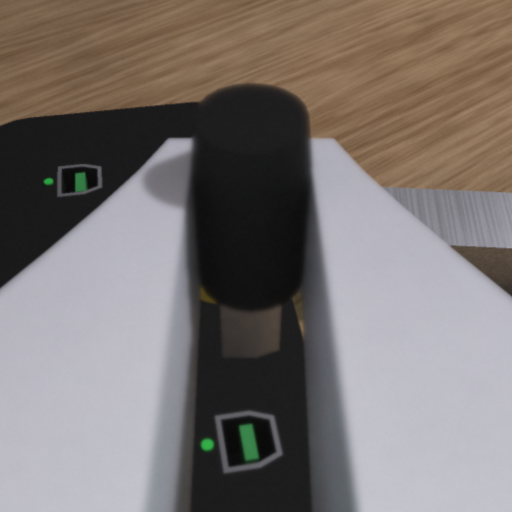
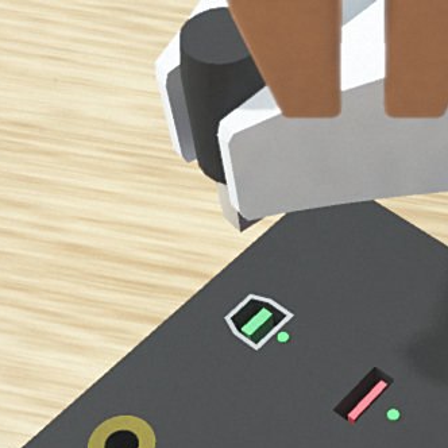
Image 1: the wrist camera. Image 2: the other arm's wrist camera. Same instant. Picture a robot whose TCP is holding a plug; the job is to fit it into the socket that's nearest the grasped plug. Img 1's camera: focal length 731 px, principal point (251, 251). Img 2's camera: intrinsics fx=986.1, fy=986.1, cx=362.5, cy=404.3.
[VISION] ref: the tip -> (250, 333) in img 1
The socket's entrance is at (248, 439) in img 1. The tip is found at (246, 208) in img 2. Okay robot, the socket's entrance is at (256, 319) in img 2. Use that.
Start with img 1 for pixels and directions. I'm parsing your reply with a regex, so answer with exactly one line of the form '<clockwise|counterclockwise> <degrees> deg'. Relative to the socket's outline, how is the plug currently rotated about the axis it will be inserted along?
clockwise 10 deg

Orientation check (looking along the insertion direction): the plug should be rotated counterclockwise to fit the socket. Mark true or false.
True

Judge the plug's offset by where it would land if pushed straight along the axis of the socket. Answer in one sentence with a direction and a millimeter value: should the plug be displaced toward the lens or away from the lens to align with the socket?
It should be displaced 1 mm away from the lens.

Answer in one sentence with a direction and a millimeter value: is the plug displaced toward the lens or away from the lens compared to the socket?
It is displaced 1 mm toward the lens.
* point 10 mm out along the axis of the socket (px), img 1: (249, 406)
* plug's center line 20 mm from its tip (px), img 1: (251, 225)
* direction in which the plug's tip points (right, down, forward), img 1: [0.00, 0.70, 0.72]
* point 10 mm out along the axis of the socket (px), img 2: (251, 287)
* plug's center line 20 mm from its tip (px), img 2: (233, 117)
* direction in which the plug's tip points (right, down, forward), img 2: [-0.01, 0.50, 0.86]
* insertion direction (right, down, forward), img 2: [-0.01, 0.51, 0.86]
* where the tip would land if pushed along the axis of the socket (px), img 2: (261, 314)
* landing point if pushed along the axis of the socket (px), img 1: (250, 446)

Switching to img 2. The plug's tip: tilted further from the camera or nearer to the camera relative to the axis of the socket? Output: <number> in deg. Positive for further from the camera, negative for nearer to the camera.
0
